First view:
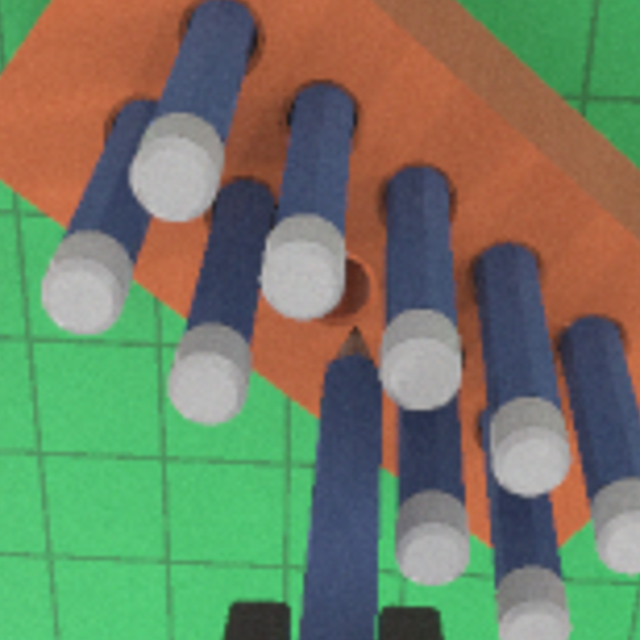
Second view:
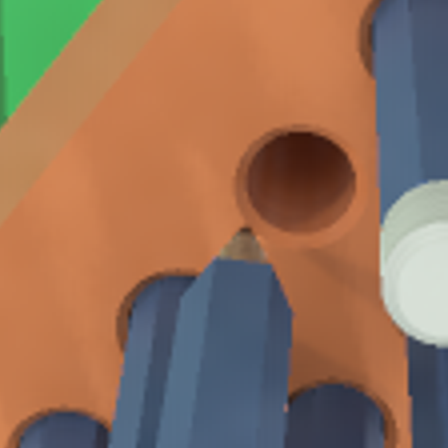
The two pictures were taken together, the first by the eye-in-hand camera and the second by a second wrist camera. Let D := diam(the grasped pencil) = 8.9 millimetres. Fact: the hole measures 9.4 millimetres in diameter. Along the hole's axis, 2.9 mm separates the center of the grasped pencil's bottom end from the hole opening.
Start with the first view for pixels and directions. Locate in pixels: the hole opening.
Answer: (338, 290)
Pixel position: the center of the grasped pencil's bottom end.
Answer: (355, 329)
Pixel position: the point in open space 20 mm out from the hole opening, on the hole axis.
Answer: (333, 353)
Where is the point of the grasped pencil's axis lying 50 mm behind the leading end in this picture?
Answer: (343, 523)
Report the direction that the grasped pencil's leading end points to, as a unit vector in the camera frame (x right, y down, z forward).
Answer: [0.04, -0.60, 0.80]
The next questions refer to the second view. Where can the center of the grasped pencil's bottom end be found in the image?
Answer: (246, 230)
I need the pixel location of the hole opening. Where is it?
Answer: (301, 187)
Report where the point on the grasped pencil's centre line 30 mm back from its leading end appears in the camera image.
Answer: (228, 383)
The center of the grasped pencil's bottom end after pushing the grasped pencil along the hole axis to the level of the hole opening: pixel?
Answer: (247, 217)
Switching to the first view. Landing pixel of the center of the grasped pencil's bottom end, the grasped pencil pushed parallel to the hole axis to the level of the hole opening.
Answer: (356, 320)
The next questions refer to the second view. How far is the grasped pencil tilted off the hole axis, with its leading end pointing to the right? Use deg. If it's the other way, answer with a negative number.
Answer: 1
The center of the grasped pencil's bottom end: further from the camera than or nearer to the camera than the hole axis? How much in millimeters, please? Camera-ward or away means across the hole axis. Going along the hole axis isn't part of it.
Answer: Further, 3 mm
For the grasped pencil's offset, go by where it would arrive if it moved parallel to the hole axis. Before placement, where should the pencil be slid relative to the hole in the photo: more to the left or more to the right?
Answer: It should be slid more to the right.
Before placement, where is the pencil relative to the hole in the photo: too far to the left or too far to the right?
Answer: It's too far to the left.
